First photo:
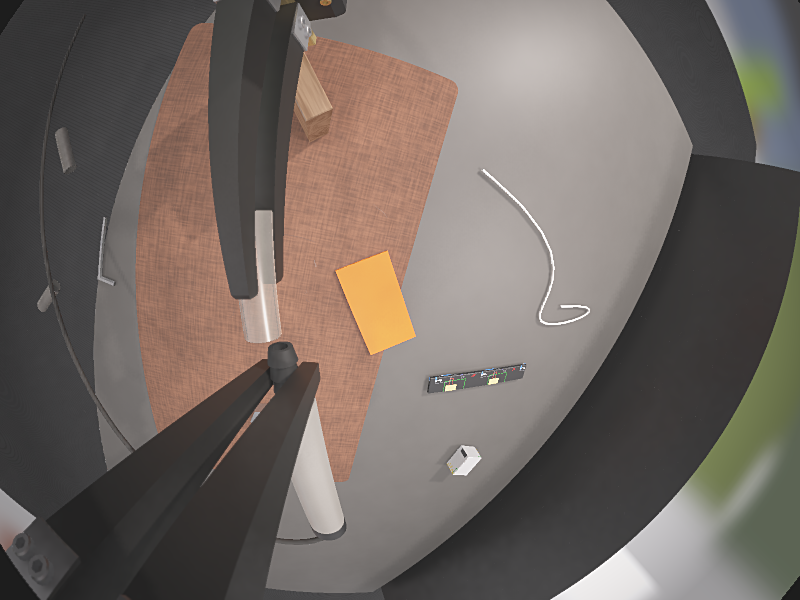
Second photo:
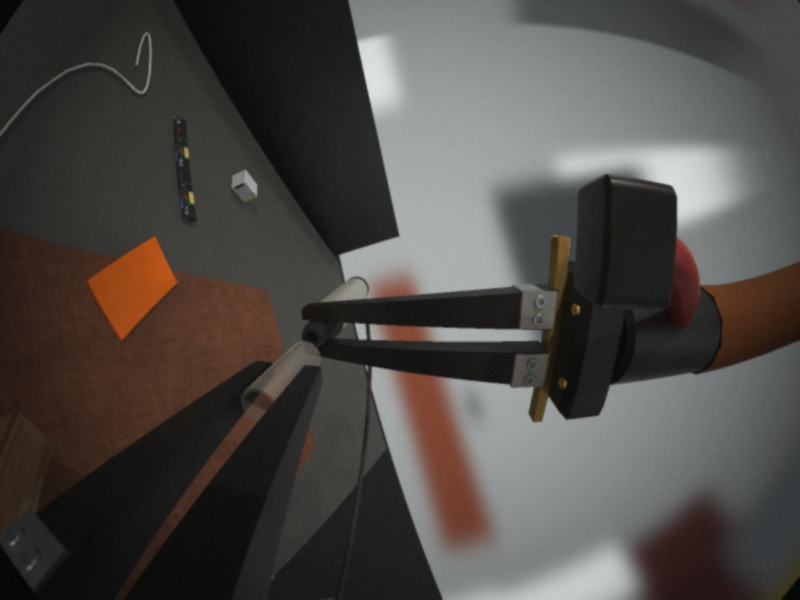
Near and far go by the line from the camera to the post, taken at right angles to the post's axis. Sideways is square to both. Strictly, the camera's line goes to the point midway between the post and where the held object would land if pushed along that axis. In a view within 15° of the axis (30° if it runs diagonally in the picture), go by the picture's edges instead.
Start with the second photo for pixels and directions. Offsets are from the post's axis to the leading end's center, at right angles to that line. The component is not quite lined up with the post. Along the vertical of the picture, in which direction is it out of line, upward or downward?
Downward

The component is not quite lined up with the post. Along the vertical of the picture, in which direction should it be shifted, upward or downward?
Upward

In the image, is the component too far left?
Yes

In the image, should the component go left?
No

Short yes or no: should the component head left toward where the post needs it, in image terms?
No

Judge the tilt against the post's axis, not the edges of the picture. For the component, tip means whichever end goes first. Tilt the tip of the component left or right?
Left
